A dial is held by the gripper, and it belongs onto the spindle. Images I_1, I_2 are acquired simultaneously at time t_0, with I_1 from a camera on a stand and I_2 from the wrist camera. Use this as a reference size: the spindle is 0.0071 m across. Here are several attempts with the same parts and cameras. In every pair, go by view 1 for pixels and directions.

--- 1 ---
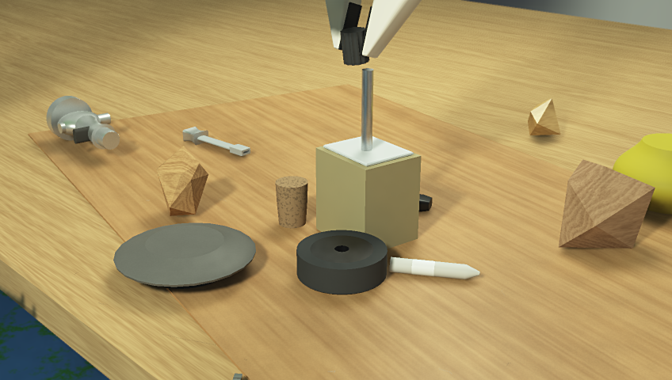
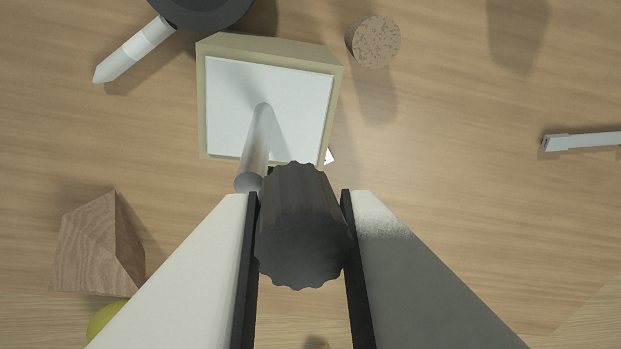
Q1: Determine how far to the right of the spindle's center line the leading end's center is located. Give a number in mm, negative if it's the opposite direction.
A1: -6.8

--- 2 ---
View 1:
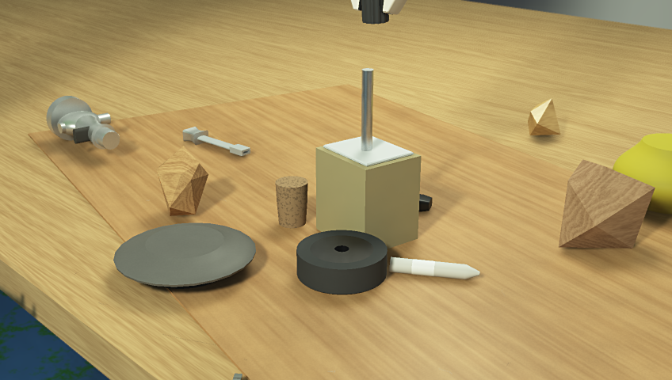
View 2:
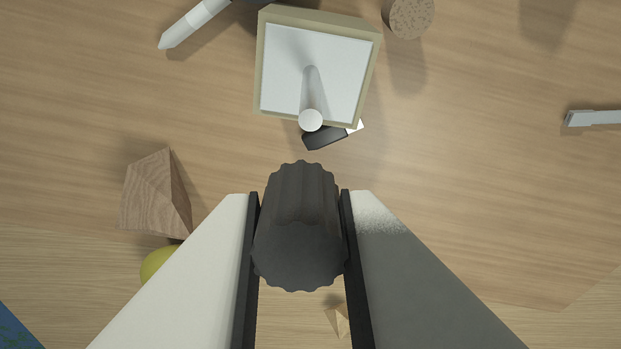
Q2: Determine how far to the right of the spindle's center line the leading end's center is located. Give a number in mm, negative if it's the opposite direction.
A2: 4.1

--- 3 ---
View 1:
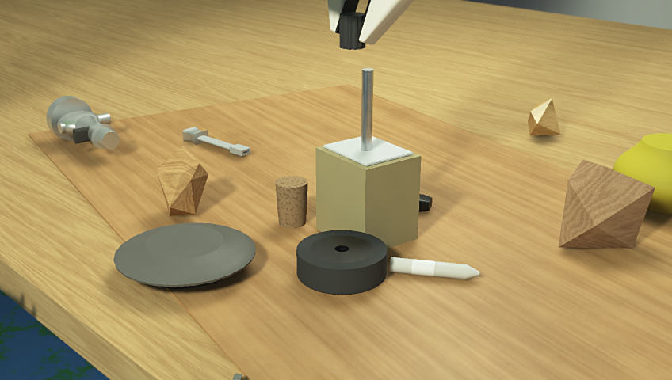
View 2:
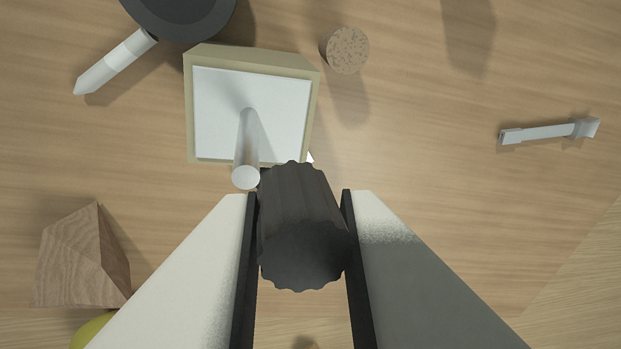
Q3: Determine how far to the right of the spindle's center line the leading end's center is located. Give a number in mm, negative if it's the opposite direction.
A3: -9.3

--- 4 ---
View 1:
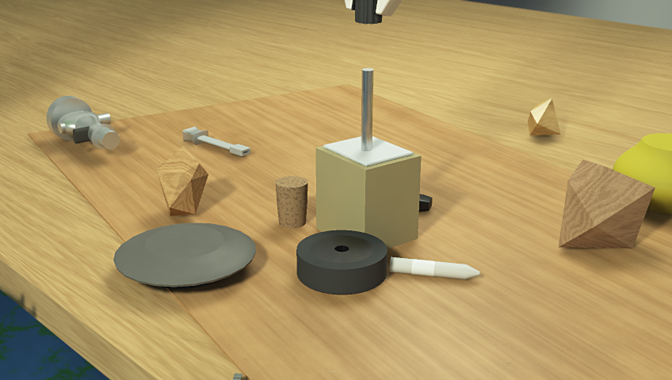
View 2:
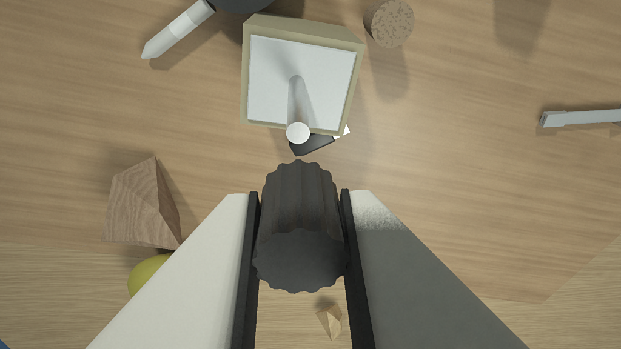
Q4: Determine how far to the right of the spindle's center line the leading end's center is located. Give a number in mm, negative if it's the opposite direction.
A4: 0.0

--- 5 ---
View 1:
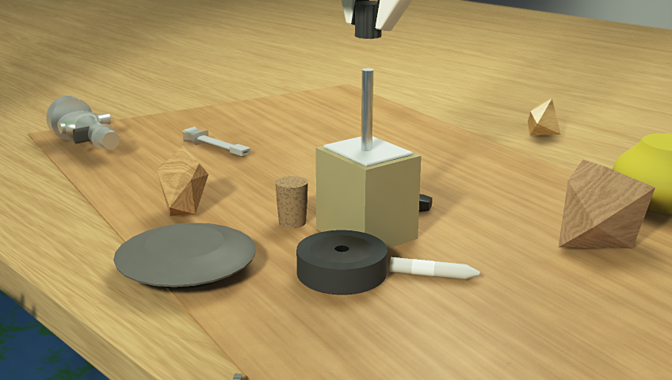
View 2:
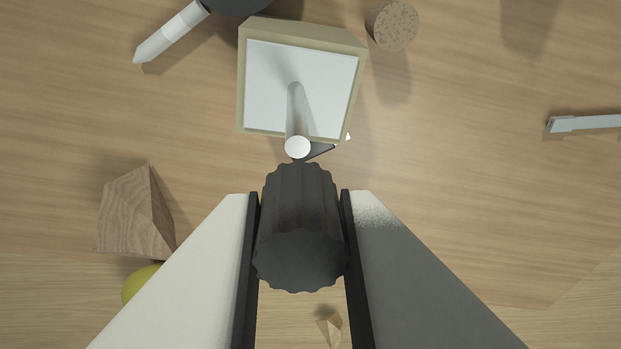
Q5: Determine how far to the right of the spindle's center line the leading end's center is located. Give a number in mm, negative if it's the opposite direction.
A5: -0.1

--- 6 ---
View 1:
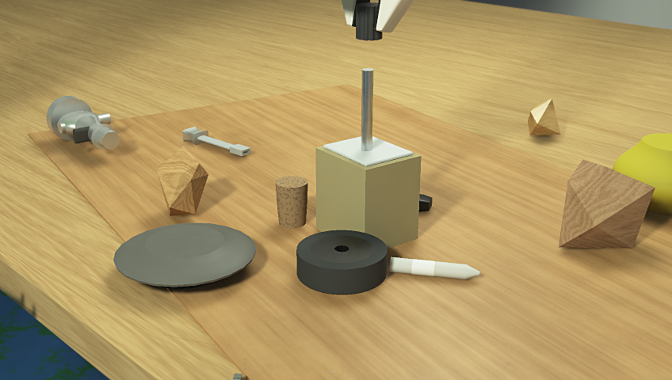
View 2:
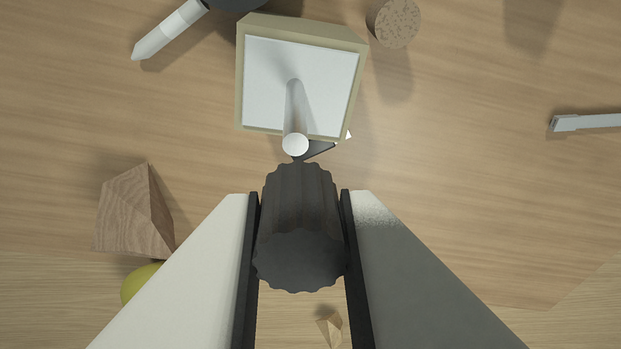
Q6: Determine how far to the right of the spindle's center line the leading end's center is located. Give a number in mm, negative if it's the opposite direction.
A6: 0.4
